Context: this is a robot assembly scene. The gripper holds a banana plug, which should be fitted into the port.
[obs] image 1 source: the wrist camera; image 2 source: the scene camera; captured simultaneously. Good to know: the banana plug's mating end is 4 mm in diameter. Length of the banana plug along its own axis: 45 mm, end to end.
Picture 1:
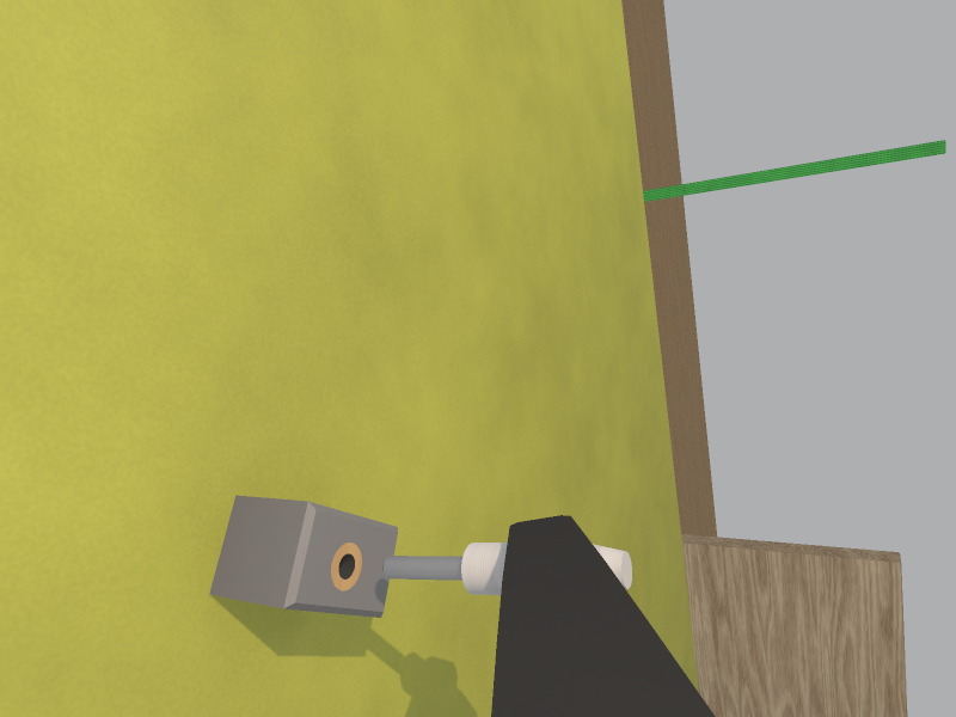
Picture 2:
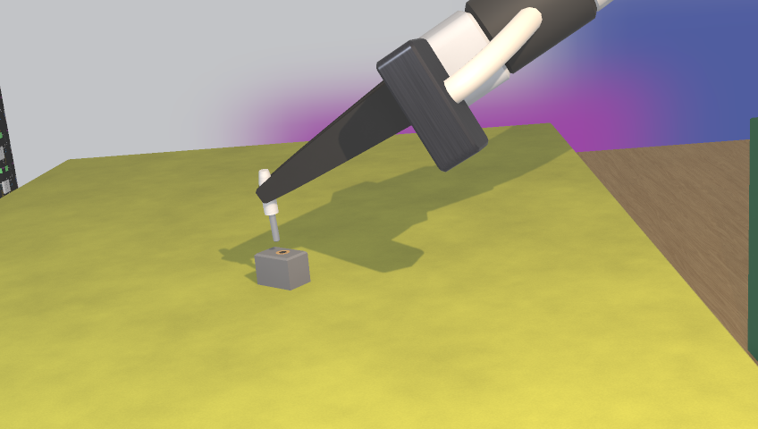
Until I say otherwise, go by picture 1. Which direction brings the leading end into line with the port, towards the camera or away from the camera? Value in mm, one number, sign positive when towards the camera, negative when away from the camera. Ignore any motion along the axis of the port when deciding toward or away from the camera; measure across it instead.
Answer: 3.0
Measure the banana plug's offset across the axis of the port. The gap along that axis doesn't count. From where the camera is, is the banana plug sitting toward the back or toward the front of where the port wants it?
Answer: back
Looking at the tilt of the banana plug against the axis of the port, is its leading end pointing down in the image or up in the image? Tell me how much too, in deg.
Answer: Down, 6°
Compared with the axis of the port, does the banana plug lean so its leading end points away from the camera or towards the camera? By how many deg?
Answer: 0°
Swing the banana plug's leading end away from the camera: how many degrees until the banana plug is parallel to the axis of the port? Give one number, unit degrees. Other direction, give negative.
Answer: 0
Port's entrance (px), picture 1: (346, 566)
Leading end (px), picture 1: (387, 567)
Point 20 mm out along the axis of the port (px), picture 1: (438, 579)
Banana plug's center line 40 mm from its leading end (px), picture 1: (597, 569)
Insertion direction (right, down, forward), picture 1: [-0.87, 0.04, 0.49]
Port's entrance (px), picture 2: (282, 252)
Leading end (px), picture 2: (276, 241)
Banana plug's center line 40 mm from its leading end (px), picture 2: (265, 177)
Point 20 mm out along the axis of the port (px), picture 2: (279, 220)
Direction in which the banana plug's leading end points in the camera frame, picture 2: [0.14, 0.94, 0.32]
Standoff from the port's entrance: 6.9 mm
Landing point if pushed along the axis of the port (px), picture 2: (278, 252)
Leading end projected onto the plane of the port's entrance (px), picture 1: (358, 563)
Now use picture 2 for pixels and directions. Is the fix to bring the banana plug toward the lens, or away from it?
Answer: Toward the lens, 1.5 mm.
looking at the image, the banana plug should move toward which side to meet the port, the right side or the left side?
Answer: the right side
